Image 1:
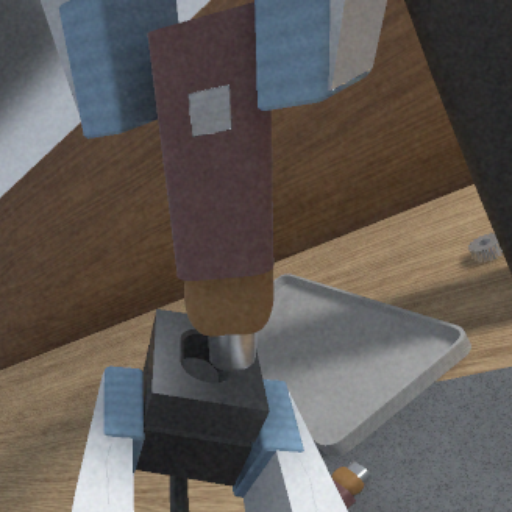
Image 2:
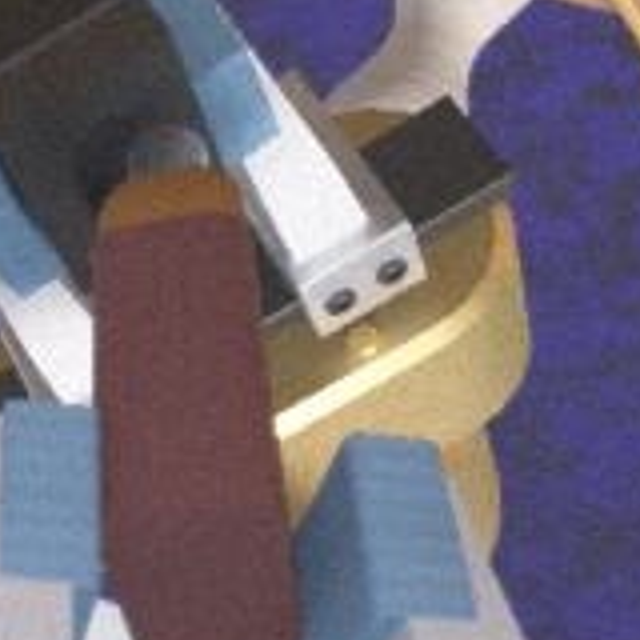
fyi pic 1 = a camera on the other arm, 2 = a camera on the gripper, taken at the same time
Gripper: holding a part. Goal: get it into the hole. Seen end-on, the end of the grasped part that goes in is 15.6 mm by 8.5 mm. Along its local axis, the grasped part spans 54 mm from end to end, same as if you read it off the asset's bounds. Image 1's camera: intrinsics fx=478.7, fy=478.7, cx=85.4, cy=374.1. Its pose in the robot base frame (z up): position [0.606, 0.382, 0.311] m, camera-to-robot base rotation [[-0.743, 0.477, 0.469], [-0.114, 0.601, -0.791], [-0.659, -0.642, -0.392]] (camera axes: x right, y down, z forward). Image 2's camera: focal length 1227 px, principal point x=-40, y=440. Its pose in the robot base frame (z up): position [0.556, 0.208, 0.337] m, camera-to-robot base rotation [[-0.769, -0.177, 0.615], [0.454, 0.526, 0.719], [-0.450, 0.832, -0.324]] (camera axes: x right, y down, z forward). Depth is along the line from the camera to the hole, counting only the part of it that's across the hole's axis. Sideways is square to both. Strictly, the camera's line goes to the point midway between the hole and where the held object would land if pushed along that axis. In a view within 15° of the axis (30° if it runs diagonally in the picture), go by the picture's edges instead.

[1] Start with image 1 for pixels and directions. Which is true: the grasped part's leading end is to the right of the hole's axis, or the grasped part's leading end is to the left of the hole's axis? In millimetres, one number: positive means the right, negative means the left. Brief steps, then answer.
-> Leading end at x=233, y=350, hole at x=206, y=354
Gap along the axis ≈ 2.9 mm
Pushed straight in, it lands at x=229, y=361
Its miss has a component of 24.4 px to the right
Scale that way ≈ 5.1 px/mm
Offset = 24.4 / 5.1 = 4.8 mm
=> 4.8

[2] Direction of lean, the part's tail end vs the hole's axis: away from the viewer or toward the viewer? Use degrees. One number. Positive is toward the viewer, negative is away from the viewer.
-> -2

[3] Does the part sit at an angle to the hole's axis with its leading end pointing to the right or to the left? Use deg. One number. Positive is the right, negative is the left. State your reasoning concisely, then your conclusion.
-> Leading end at x=233, y=350
50 mm back along its center line: x=214, y=51
If it were straight, that would be at x=345, y=44
The difference has a component of 125.7 px to the left
At about 7.54 px/mm, that's 125.7 / 7.54 = 16.7 mm
Its tail end leans asin(16.7 / 50) = 20° that way, so its leading end points to the right
=> 20

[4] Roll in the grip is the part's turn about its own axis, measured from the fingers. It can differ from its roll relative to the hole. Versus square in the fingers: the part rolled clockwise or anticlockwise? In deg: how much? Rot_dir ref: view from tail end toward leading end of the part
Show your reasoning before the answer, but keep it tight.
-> Across its leading end, its midline runs from x=212, y=351 to x=255, y=349
Square in the fingers, that would run from x=214, y=347 to x=253, y=353
So it's rolled about 22° anticlockwise
=> anticlockwise, 22 degrees

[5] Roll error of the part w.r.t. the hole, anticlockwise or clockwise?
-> clockwise

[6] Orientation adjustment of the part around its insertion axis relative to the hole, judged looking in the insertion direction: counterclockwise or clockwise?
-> counterclockwise

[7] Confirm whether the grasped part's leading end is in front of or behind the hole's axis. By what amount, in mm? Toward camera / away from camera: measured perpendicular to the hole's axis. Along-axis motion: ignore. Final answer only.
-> in front, 0.2 mm
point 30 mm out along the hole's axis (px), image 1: x=252, y=210
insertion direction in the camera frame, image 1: [-0.08, 0.75, 0.65]
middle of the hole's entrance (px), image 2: x=123, y=176
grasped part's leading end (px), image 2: x=173, y=179
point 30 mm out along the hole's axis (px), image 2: x=234, y=359
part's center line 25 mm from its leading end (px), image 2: x=185, y=342
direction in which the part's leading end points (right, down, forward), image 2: [0.06, -0.77, 0.63]
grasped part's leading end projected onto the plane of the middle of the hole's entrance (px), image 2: x=163, y=164
